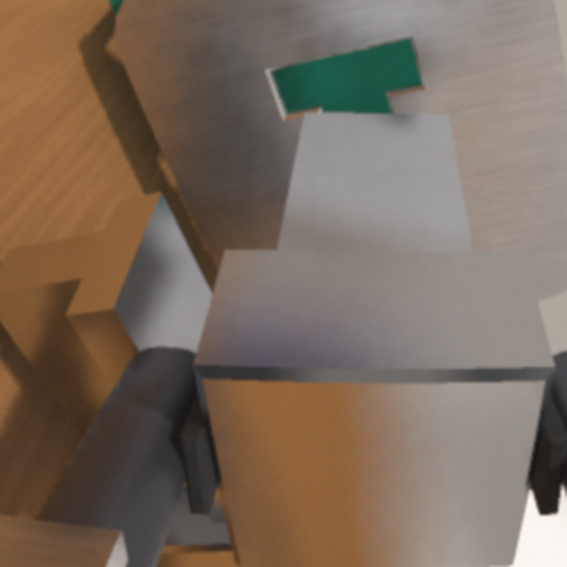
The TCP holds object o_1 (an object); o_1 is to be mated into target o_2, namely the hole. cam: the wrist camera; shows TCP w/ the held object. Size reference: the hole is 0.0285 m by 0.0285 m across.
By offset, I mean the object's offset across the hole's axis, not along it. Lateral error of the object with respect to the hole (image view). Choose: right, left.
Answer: Right
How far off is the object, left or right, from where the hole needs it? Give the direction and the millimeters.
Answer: 4.3 mm right
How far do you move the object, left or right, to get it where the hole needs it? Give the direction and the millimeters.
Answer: 4.3 mm left
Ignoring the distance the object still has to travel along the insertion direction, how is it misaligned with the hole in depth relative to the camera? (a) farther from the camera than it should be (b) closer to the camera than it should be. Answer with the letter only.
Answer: a
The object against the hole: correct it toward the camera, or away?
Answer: toward the camera
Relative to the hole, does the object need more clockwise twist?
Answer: No.
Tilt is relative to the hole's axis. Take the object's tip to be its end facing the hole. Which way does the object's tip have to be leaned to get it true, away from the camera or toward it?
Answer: Toward
